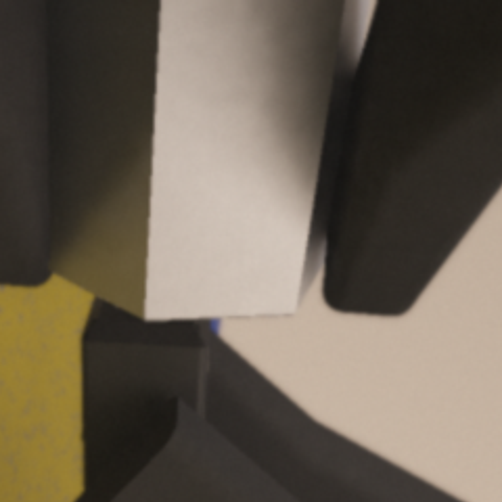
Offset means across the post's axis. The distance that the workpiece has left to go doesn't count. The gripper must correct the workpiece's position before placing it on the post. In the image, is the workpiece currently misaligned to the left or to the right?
To the right

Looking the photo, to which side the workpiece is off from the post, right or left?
Right

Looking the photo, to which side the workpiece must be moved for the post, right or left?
Left

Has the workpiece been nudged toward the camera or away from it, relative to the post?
Toward it

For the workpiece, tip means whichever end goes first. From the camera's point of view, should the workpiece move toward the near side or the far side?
Toward the far side.

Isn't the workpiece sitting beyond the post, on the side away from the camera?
No

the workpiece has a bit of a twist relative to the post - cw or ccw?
cw
